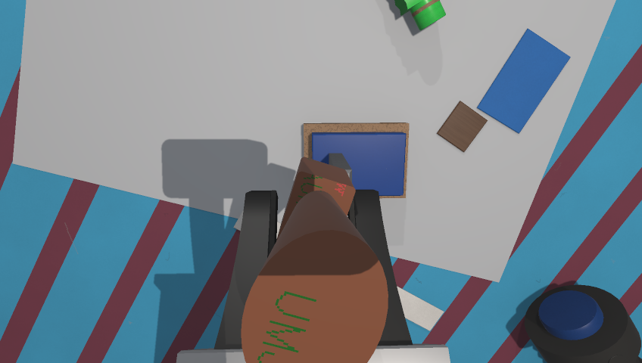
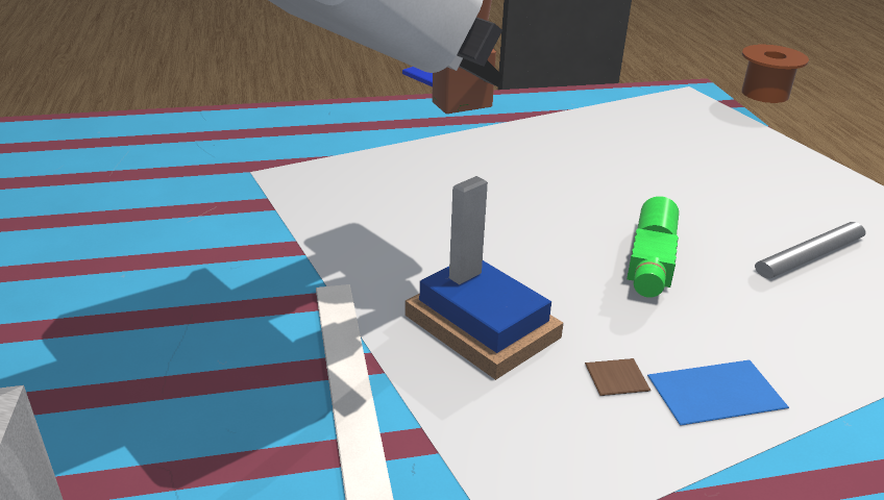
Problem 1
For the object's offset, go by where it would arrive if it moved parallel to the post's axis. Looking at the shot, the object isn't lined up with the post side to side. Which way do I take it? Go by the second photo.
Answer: Right
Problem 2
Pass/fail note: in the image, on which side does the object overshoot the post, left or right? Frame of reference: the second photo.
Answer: Left
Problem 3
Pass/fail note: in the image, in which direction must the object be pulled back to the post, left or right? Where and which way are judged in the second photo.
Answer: Right
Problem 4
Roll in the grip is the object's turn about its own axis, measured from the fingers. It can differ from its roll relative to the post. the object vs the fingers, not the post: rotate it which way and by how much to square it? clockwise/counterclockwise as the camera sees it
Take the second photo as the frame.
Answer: counterclockwise, 18°
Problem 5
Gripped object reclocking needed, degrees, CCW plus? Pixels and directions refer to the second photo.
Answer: +18°
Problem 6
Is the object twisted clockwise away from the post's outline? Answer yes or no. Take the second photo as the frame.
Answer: Yes
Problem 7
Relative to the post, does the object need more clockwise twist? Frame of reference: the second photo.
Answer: No.
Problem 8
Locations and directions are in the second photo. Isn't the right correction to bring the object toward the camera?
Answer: Yes
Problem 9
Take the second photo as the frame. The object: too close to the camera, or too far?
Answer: Too far
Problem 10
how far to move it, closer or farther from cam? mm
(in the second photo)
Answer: closer, 12 mm
